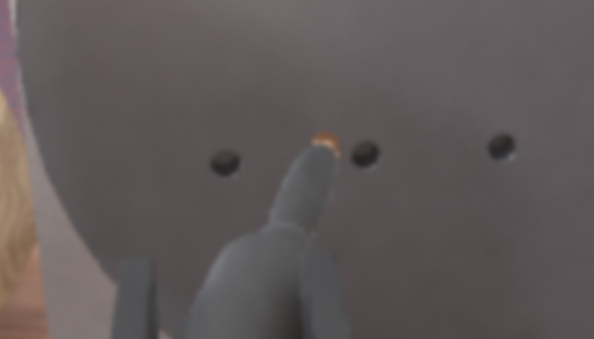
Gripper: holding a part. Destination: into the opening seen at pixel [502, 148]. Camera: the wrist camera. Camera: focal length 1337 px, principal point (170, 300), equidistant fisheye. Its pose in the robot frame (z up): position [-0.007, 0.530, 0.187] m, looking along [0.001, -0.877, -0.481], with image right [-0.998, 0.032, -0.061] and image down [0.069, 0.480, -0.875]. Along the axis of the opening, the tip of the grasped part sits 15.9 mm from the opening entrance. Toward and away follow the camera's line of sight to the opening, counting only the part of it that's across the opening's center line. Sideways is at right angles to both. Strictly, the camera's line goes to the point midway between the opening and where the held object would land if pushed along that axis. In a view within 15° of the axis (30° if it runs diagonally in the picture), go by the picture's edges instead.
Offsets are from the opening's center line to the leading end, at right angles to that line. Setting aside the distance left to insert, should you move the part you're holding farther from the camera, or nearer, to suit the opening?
Farther
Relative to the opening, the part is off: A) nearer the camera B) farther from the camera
A
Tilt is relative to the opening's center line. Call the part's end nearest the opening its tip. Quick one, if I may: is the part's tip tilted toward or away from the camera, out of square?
Away
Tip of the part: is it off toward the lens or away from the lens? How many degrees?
Away from the lens, 10.4°
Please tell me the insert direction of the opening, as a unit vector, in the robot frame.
[0.00, -1.00, 0.00]
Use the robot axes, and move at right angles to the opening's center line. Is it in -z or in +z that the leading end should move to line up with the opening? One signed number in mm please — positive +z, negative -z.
-8.9
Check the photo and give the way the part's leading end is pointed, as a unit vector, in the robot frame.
[-0.27, -0.96, -0.06]
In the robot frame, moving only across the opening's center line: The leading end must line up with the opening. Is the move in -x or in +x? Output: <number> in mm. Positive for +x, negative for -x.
-31.6
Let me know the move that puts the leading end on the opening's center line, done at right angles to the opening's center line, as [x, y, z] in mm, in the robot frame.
[-31.6, 0.0, -8.9]
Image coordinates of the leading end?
(326, 144)
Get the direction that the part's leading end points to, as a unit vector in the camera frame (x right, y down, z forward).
[0.24, -0.42, 0.87]
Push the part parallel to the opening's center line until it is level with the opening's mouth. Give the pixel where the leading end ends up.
(312, 107)
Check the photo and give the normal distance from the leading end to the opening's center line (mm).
32.8 mm
